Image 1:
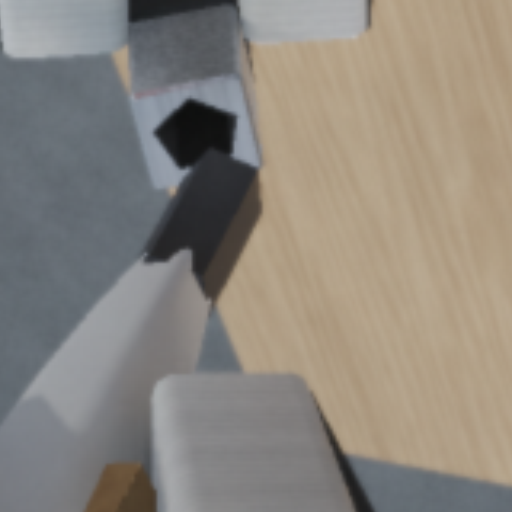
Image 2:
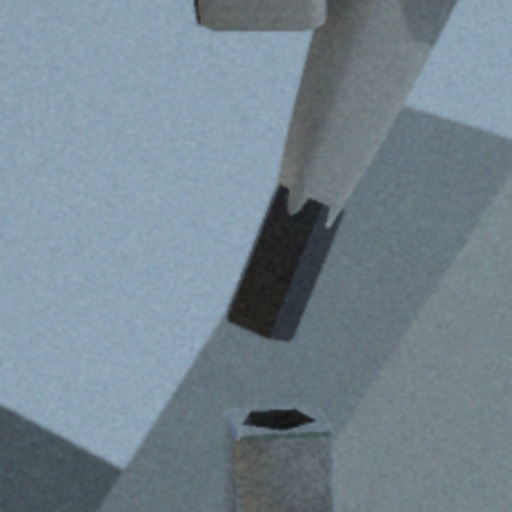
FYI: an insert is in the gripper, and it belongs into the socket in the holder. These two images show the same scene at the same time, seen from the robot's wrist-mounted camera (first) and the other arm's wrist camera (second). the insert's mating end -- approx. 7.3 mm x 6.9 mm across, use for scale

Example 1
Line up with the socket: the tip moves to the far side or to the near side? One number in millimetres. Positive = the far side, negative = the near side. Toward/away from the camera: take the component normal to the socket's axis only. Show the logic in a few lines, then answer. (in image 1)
Image 1: tip at [226, 182], socket at [197, 135]
Image 2: tip at [255, 328], socket at [277, 419]
Let g be the gap along the axis, d the offset away from image 1's camera, and s the offset to the right in image 1
s ≈ 2.1 mm
In image 1 it looks 4.1 mm out along the axis: 0.56 g + 0.83 d - 0.01 s = 4.1
In image 2 it looks 8.9 mm out along the axis: 0.95 g + 0.3 d = 8.9
Solving: g = 9.9 mm, d = -1.7 mm
Answer: 1.7
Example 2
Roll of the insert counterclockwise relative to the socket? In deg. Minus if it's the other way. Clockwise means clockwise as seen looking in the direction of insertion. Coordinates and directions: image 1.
11
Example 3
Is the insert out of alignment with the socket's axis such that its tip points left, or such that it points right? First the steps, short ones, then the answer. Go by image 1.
Tip at [226, 182]
30 mm back along its center line: [92, 434]
If it were straight, that would be at [248, 424]
The difference has a component of 156.9 px left
At about 13.85 px/mm, that's 156.9 / 13.85 = 11.3 mm
Its back end leans asin(11.3 / 30) = 22° that way, so its tip points right
Answer: Right
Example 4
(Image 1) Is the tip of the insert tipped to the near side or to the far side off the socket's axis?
Near side
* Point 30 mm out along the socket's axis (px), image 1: [213, 356]
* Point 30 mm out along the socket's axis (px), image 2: [275, 117]
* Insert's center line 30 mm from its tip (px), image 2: [373, 35]
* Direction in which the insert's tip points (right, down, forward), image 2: [-0.39, 0.90, 0.20]
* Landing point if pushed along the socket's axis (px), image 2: [256, 424]
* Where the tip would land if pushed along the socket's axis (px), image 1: [221, 116]
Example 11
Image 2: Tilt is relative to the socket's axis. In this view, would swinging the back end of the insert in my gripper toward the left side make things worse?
No
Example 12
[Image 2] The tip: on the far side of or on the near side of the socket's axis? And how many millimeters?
Near side, 1.7 mm
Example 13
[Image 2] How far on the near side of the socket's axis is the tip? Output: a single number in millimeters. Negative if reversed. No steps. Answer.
1.7
